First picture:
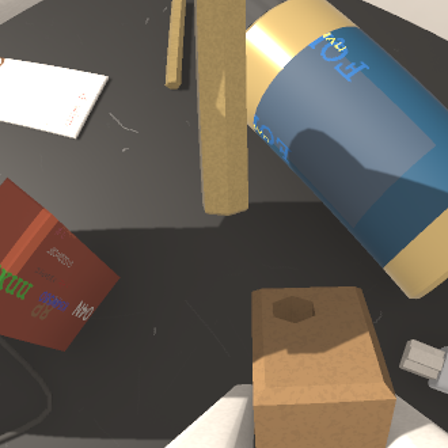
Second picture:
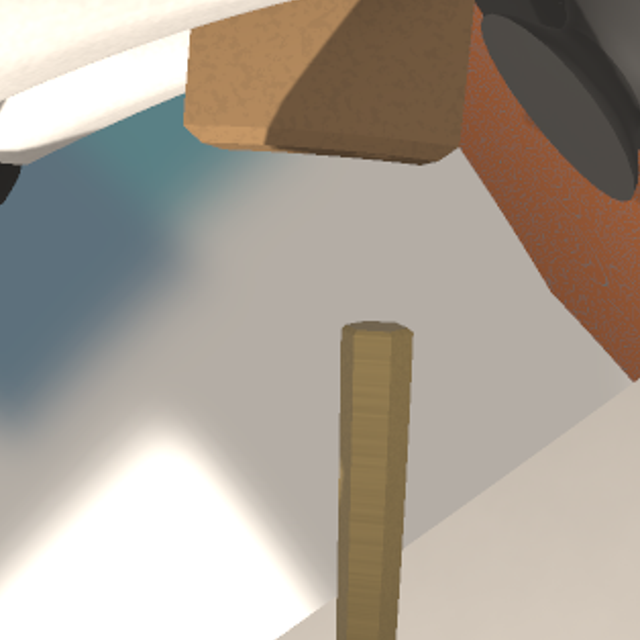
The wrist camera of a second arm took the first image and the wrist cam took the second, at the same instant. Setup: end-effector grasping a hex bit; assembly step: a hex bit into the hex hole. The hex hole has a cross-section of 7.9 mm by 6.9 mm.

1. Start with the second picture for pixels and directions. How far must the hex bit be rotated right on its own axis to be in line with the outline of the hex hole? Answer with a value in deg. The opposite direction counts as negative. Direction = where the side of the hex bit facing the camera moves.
11

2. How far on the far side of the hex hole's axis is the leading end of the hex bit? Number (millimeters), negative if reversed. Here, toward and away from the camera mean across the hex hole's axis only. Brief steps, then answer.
The second picture: leading end at (377, 326), hex hole at (374, 156)
The first picture: leading end at (225, 208), hex hole at (293, 309)
Let g be the gap along the axis, d the offset away from the second picture's camera, and s the offset to the right in the second picture
s ≈ 2.1 mm
In the second picture it looks 17.2 mm out along the axis: 1.0 g + 0.05 d = 17.2
In the first picture it looks -10.4 mm across the axis (right is positive): 0.99 d - 0.15 s = -10.4
Solving: g = 17.7 mm, d = -10.2 mm
Answer: -10.2

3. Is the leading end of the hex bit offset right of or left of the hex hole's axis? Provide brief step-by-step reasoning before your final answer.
Leading end at (377, 326), hex hole at (374, 156)
Gap along the axis ≈ 17.7 mm
Pushed straight in, it lands at (395, 153)
Its miss has a component of 20.4 px right
Scale that way ≈ 9.7 px/mm
Offset = 20.4 / 9.7 = 2.1 mm
Answer: Right

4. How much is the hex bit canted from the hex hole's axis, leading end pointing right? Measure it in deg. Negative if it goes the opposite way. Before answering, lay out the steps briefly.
Leading end at (377, 326)
30 mm back along its center line: (368, 584)
If it were straight, that would be at (347, 583)
The difference has a component of 20.3 px right
At about 8.56 px/mm, that's 20.3 / 8.56 = 2.4 mm
Its back end leans asin(2.4 / 30) = 5° that way, so its leading end points left
Answer: -5
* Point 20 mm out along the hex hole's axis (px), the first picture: (295, 196)
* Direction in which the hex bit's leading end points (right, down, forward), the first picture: [-0.01, 0.85, 0.53]
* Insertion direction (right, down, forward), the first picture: [-0.01, 0.81, 0.59]
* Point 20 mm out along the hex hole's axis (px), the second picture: (357, 328)
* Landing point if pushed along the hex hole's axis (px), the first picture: (231, 305)
